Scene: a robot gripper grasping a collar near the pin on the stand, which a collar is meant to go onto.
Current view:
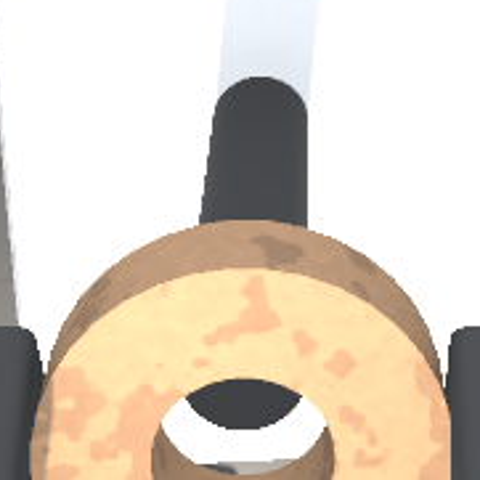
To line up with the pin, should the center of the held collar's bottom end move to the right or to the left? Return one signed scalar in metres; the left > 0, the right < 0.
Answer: 0.000
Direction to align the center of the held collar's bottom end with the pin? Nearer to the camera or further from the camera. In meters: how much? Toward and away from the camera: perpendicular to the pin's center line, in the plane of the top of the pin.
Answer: 0.000 m
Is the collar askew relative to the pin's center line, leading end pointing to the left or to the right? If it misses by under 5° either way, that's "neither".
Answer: neither
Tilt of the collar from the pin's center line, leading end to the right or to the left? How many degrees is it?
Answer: Left, 1°
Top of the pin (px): (243, 374)
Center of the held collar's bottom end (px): (244, 398)
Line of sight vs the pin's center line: 33°
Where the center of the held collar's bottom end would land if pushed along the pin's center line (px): (245, 376)
